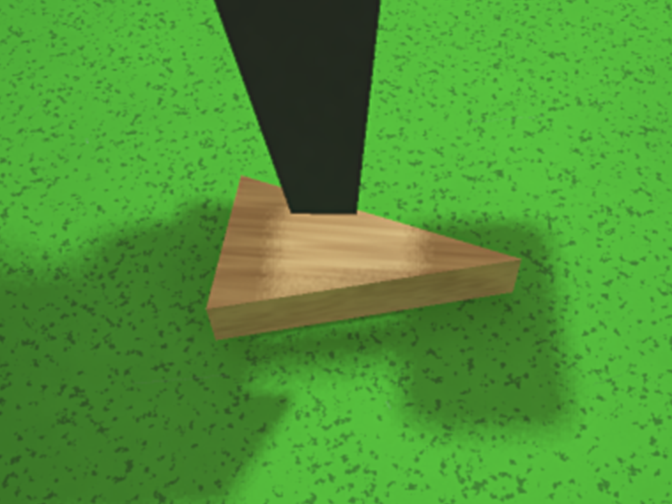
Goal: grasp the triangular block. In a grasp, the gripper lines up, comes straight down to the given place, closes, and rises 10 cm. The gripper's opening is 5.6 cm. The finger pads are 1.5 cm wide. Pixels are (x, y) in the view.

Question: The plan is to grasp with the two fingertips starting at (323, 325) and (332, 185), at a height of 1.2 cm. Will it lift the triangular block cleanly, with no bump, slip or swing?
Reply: Yes
